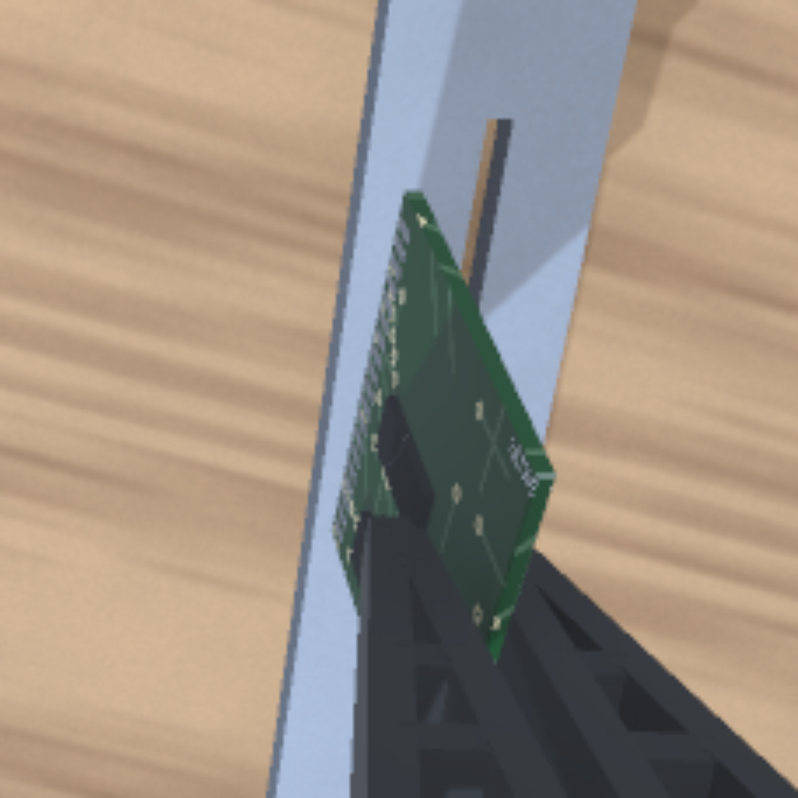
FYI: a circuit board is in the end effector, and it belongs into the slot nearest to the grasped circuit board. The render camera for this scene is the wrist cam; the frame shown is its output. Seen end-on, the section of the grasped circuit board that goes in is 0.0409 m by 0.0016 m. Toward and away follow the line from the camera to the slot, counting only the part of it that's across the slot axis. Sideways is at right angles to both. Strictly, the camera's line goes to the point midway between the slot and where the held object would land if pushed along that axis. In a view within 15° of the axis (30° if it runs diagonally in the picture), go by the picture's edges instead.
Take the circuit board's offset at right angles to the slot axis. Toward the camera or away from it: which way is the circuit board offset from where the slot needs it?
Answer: Toward
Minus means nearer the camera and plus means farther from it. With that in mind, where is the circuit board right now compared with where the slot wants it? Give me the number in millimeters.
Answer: -6 mm
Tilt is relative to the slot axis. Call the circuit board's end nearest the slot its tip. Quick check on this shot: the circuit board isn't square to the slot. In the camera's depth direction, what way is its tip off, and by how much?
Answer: Toward the camera, 11°
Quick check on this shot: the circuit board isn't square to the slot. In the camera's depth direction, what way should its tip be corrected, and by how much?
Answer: Away from the camera, 11°
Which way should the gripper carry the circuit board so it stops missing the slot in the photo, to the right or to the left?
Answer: It should carry it to the right.
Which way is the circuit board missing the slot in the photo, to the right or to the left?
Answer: It's missing it to the left.
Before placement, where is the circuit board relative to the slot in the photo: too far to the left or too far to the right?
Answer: It's too far to the left.
